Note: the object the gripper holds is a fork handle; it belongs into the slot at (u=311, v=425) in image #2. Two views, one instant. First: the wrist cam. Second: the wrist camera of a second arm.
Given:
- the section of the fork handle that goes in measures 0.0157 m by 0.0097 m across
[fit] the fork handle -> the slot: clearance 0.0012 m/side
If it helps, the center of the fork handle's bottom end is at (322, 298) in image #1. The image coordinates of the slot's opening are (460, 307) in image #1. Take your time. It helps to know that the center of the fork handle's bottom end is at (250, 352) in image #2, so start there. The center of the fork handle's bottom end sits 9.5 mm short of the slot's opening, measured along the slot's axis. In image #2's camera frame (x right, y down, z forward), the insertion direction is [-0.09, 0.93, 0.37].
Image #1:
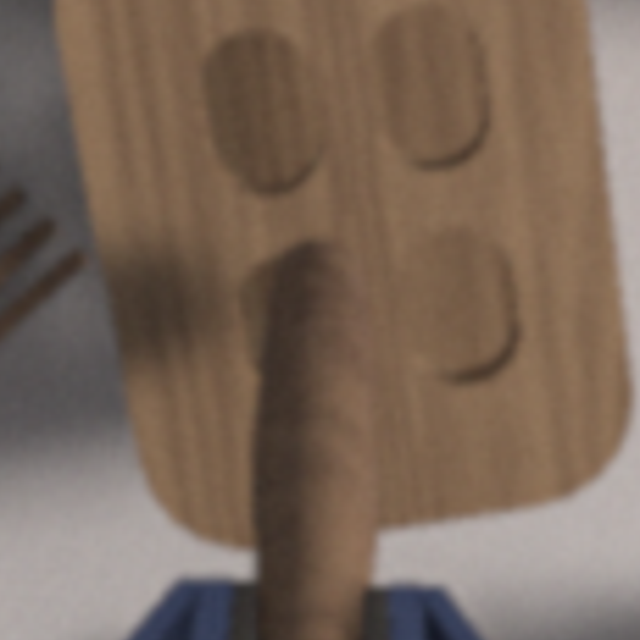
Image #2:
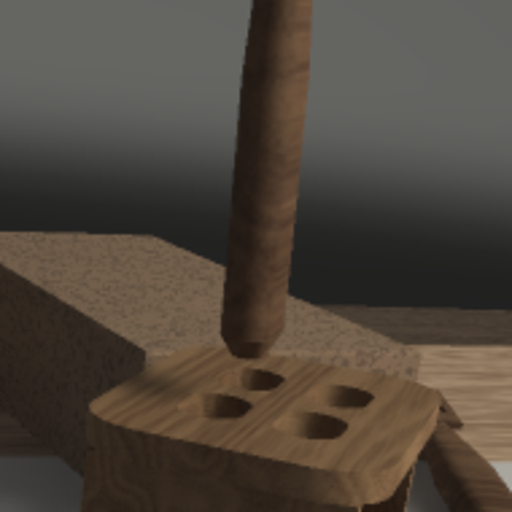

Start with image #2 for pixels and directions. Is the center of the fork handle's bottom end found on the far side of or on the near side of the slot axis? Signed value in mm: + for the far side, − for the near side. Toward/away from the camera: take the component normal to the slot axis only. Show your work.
Image #2: leading end at (250, 352), slot at (311, 425)
Image #1: leading end at (322, 298), slot at (460, 307)
Let g be the gap along the axis, d the offset away from image #2's camera, and s the offset to the right in image #2
s ≈ -12.8 mm
In image #2 it looks 11.4 mm out along the axis: 0.96 g + 0.26 d + 0.01 s = 11.4
In image #1 it looks -5.1 mm out along the axis: 0.29 g - 0.96 d - 0.05 s = -5.1
Solving: g = 9.6 mm, d = 8.9 mm
Answer: 8.9
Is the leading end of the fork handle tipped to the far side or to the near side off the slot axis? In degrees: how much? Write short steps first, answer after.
If it were straight, the fork handle would be seen about 77° from end-on
It's seen about 75° from end-on
Its tail end leans 77 - 75 = 2° to the near side, so its leading end points to the far side
Answer: 2° to the far side
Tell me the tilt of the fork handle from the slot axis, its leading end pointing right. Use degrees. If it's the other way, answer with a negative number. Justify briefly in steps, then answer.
Leading end at (250, 352)
50 mm back along its center line: (276, 64)
If it were straight, that would be at (294, 65)
The difference has a component of 16.6 px left
At about 5.97 px/mm, that's 16.6 / 5.97 = 2.8 mm
Its tail end leans asin(2.8 / 50) = 3° that way, so its leading end points right
Answer: 3
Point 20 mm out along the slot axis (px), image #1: (478, 362)
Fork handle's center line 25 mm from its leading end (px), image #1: (318, 388)
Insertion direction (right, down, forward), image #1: [-0.08, -0.26, 0.96]
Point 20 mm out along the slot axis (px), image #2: (330, 314)
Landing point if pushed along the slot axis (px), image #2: (242, 402)
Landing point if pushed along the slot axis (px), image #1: (320, 274)
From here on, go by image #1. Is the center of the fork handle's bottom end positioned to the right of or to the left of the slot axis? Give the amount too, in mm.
14.1 mm left
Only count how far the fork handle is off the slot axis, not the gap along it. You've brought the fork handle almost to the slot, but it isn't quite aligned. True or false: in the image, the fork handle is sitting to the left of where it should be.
True
